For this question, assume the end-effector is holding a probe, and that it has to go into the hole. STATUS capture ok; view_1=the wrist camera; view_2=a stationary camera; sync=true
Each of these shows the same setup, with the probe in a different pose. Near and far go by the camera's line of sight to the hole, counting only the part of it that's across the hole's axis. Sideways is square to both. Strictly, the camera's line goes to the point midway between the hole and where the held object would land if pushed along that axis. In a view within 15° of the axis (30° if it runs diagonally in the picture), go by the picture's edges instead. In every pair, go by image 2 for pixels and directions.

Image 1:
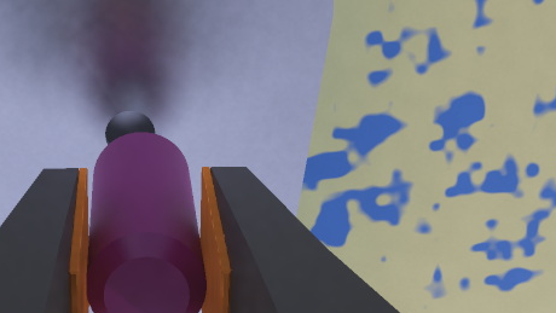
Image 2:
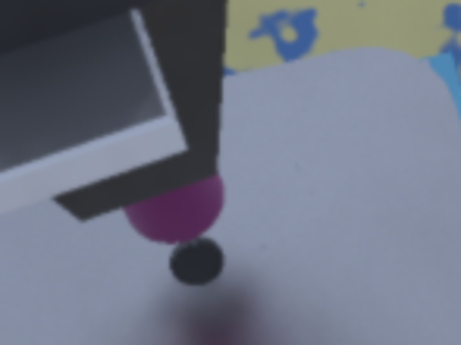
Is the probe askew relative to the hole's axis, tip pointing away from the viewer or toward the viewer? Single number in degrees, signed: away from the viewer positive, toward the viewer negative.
2
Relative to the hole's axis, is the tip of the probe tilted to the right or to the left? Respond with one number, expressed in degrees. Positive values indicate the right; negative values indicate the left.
2
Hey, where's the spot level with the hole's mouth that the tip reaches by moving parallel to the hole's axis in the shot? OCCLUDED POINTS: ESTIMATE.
[197, 251]
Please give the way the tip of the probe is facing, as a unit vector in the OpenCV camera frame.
[0.04, 0.33, 0.94]

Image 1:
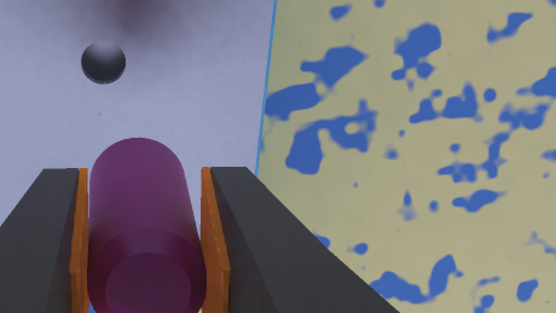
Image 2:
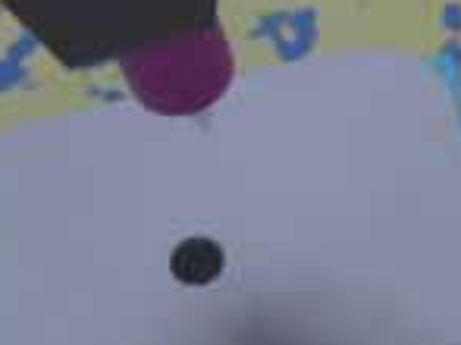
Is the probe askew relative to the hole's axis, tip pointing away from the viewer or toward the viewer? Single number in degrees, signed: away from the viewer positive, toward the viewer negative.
-1
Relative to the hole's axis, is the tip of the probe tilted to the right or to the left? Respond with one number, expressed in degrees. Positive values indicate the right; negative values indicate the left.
3
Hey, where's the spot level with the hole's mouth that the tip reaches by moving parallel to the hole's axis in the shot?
[234, 216]
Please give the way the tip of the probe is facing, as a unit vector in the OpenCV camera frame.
[0.08, 0.37, 0.93]

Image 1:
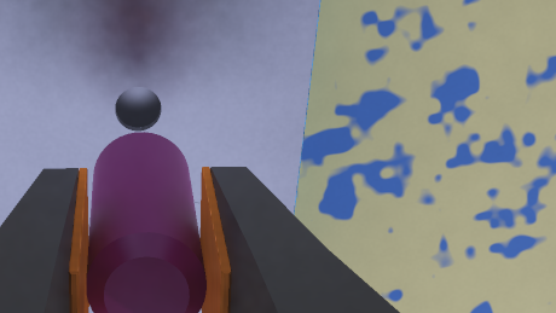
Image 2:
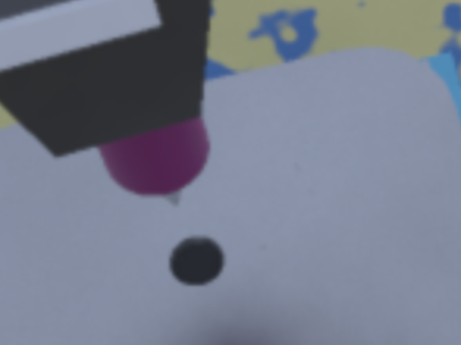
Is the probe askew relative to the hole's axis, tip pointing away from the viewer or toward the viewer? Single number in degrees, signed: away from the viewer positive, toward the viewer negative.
0
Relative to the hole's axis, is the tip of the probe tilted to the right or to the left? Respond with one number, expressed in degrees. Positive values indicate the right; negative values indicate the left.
0
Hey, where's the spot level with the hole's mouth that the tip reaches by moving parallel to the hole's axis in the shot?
[196, 261]
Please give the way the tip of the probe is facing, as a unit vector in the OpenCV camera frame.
[0.02, 0.37, 0.93]

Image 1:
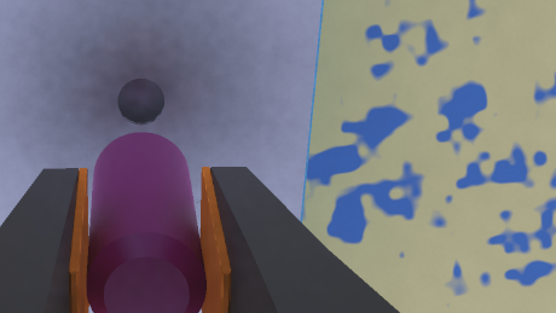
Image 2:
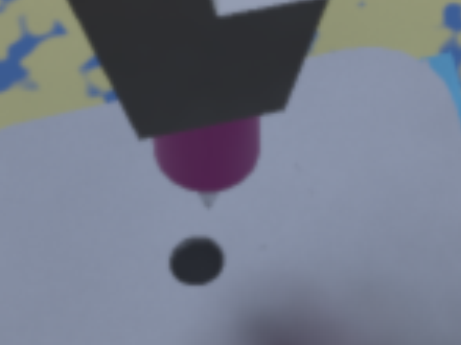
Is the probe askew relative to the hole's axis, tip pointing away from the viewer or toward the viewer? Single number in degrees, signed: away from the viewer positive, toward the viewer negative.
0
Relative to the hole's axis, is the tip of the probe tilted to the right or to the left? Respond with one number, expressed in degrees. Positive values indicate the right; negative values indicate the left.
-8
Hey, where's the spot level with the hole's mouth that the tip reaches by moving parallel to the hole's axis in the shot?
[225, 254]
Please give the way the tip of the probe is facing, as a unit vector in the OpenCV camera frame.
[-0.12, 0.41, 0.90]

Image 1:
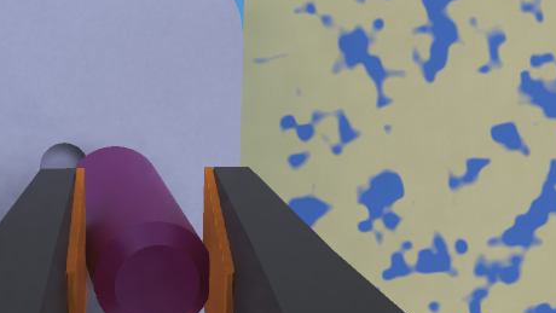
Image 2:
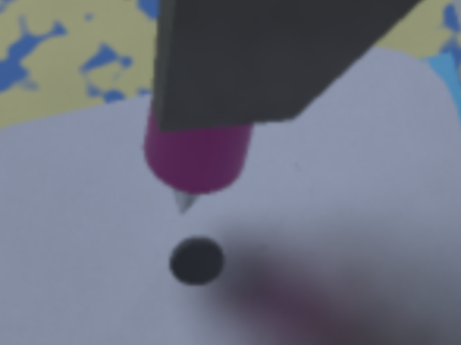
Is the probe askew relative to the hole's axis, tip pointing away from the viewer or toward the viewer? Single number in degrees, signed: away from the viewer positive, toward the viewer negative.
-1
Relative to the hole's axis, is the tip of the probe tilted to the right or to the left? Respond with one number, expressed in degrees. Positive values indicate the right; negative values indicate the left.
-17
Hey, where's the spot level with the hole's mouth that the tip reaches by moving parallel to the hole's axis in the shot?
[187, 228]
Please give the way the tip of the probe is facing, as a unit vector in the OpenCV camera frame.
[-0.25, 0.46, 0.85]

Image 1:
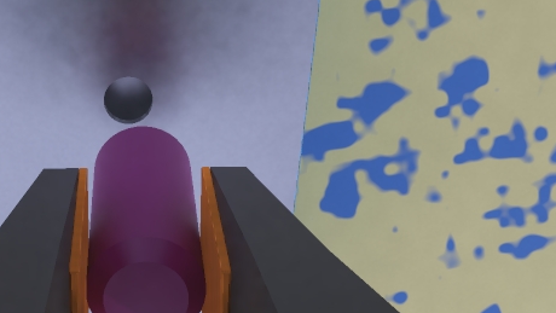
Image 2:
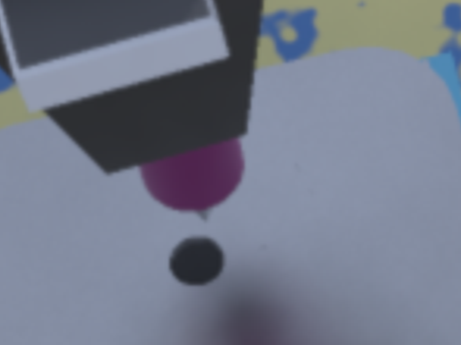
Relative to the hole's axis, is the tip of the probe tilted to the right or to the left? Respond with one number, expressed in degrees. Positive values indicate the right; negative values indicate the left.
-2
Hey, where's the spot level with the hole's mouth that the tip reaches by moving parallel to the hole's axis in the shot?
[214, 243]
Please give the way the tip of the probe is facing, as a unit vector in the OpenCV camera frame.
[-0.02, 0.37, 0.93]
